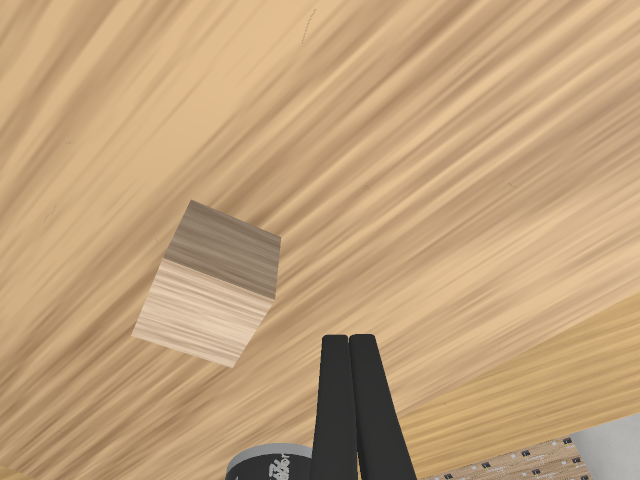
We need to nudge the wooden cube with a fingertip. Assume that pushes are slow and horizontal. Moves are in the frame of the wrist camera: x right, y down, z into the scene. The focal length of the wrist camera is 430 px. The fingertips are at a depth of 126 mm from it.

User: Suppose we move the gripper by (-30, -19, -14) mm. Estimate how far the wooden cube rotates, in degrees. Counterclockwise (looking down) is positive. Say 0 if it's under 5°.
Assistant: 35
